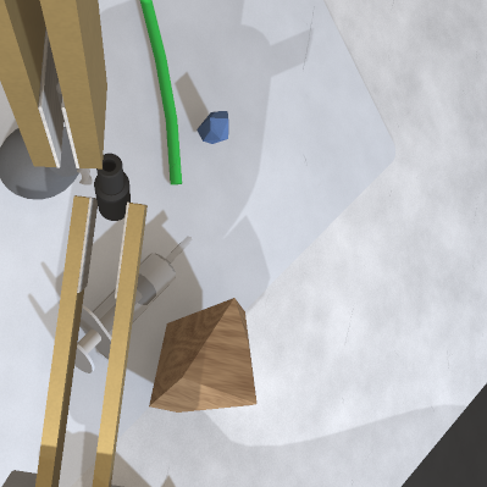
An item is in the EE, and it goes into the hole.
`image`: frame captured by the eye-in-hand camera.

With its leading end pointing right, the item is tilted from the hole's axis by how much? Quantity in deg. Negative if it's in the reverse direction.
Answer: 0
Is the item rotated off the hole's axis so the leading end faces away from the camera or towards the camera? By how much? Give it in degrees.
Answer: 0 degrees
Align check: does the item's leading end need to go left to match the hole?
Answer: no
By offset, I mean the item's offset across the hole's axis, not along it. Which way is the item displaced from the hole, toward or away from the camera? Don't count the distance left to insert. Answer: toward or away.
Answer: toward
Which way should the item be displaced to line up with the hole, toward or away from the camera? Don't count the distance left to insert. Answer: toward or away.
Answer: away
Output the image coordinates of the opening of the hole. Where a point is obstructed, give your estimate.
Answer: (109, 164)
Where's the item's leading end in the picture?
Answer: (86, 182)
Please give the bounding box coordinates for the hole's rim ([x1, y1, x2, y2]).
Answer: [102, 158, 115, 171]
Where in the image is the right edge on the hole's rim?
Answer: (115, 163)
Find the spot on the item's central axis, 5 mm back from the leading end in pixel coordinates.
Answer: (84, 175)
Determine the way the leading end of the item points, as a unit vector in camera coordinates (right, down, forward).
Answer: [0.01, 0.34, 0.94]
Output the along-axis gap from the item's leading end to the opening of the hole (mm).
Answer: 10.7
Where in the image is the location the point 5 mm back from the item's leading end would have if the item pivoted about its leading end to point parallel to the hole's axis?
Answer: (84, 175)
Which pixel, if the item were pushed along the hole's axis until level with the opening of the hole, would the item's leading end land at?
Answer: (89, 196)
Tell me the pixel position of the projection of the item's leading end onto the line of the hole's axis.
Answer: (107, 149)
